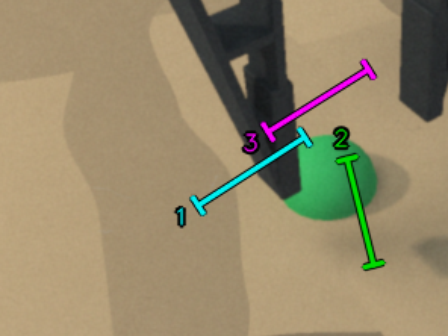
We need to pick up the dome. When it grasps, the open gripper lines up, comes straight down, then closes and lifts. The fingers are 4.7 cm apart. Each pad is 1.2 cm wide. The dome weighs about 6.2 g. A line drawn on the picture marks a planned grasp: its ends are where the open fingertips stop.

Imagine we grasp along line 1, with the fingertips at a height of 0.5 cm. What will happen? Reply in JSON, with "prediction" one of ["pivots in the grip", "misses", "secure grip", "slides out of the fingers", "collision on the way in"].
{"prediction": "collision on the way in"}
